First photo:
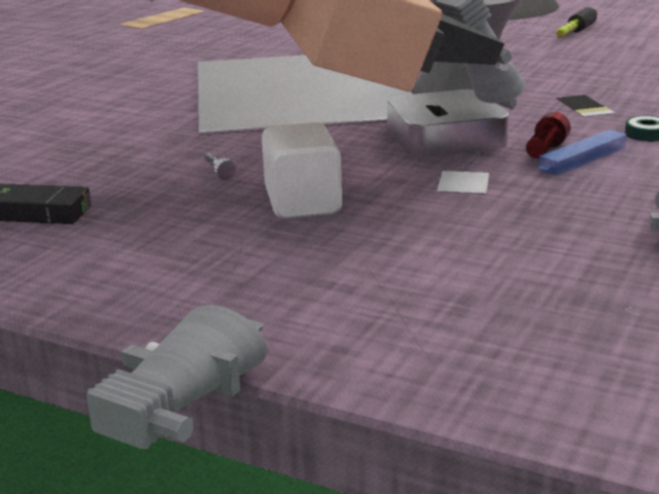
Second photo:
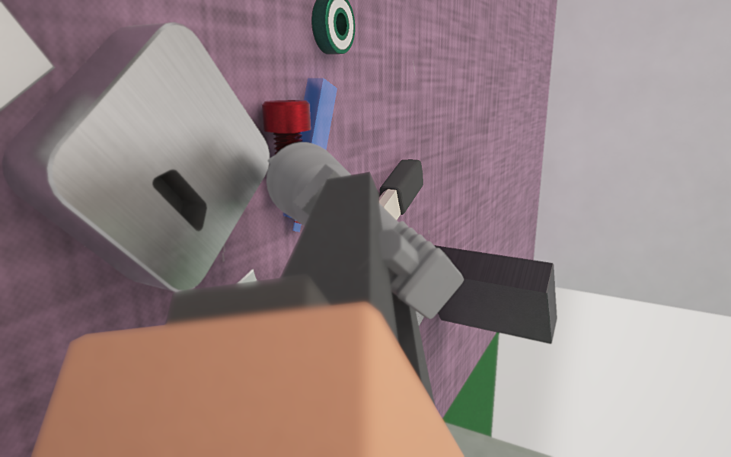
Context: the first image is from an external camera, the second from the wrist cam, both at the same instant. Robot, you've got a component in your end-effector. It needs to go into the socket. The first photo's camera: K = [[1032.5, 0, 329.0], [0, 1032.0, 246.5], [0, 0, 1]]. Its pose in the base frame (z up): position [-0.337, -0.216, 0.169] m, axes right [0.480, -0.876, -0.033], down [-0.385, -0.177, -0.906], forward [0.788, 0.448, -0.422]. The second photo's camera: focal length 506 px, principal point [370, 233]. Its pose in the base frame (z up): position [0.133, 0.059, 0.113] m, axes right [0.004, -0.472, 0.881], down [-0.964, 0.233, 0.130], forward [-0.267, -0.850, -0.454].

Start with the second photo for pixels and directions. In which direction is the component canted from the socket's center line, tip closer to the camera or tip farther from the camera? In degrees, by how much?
farther, 13°

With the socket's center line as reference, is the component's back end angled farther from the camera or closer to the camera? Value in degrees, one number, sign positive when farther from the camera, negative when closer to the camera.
-13

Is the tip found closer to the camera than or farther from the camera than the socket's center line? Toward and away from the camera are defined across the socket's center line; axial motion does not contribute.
farther

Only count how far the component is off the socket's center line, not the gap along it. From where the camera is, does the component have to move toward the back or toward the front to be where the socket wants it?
front

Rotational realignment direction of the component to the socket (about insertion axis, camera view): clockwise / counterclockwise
clockwise

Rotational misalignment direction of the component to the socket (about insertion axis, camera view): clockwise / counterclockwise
counterclockwise

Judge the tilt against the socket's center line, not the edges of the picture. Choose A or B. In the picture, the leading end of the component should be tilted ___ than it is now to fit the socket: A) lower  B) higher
A

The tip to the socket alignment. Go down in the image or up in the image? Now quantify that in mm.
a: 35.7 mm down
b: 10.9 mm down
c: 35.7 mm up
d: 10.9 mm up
b

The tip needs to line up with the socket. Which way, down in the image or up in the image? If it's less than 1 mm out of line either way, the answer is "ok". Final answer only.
down
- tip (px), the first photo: [506, 103]
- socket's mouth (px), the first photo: [437, 110]
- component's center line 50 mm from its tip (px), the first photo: [465, 14]
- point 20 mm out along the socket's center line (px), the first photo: [437, 70]
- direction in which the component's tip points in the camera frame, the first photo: [0.45, 0.72, 0.53]
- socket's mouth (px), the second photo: [184, 198]
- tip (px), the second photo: [288, 168]
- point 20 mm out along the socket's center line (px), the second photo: [247, 207]
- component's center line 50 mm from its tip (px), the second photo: [406, 264]
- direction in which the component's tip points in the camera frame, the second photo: [-0.65, -0.53, 0.55]
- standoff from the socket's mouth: 6.5 mm
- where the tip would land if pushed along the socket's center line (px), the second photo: [271, 166]
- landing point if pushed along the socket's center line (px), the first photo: [505, 116]

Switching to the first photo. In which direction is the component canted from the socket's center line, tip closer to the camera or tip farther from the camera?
farther

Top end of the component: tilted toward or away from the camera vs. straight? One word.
toward
